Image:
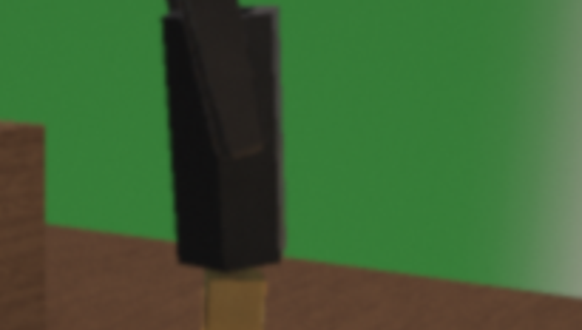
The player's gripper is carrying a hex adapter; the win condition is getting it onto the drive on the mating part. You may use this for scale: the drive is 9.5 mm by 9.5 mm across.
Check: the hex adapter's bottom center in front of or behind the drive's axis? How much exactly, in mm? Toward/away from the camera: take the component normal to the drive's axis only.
Can't tell exactly from this view: probably between 1 mm in front and 9 mm behind. A closer look or another angle would help.
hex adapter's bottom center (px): x=232, y=256
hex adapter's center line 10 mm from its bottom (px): x=229, y=196
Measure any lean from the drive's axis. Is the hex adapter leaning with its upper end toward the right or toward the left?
Its upper end is leaning toward the left.
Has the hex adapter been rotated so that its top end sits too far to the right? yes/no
no
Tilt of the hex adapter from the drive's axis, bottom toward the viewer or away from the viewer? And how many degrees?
away, 5 deg
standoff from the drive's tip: 2 mm
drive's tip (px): x=234, y=274
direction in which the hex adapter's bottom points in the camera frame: [0.06, 0.91, 0.40]
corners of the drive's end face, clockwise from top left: x=204, y=267, x=261, y=269, x=265, y=281, x=205, y=280
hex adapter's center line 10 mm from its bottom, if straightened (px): x=235, y=195
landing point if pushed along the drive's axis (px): x=232, y=269
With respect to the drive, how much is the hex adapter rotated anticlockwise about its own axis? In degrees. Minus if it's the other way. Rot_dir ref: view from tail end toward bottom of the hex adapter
-10
